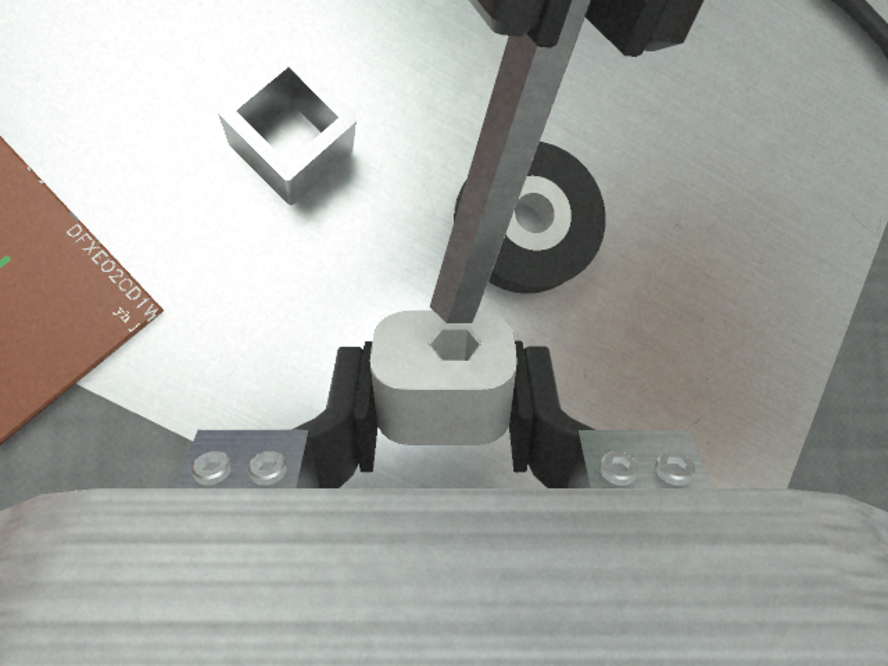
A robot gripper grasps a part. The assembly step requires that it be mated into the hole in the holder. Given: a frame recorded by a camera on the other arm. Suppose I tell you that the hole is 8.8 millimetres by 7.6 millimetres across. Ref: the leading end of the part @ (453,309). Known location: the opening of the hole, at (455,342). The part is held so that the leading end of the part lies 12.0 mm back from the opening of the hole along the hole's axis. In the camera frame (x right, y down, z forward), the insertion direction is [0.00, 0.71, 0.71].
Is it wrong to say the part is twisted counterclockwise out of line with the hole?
No
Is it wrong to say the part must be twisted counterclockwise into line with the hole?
Yes
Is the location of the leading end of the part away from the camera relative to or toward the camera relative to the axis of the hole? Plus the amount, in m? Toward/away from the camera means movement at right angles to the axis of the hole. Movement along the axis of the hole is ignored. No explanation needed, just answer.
Toward, 0.004 m
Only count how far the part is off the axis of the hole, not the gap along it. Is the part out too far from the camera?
No
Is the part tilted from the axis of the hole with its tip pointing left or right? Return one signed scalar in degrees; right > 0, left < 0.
-13
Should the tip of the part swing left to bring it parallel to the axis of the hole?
No
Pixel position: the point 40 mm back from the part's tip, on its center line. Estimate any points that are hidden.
(533,67)
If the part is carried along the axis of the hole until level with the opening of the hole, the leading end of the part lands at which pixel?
(452,360)
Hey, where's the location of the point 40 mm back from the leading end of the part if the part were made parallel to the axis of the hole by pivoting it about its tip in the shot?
(457,58)
